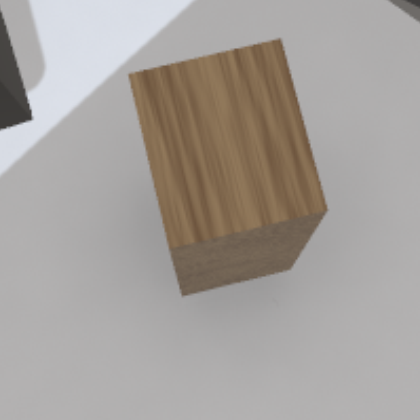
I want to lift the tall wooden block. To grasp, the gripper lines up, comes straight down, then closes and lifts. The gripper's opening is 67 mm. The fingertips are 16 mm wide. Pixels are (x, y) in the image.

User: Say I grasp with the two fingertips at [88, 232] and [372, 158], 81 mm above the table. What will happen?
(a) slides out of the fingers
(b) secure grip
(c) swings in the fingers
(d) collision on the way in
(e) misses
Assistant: b
